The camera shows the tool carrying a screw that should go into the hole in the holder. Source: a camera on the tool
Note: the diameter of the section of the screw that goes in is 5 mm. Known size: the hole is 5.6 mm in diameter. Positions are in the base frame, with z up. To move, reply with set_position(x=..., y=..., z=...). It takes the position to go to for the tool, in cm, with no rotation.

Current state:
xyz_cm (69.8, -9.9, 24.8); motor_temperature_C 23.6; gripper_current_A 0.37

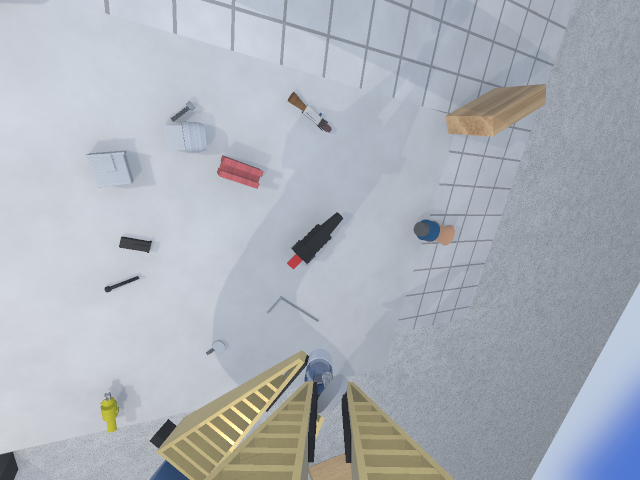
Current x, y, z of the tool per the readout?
(69.8, -9.9, 24.8)
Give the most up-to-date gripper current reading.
0.37 A
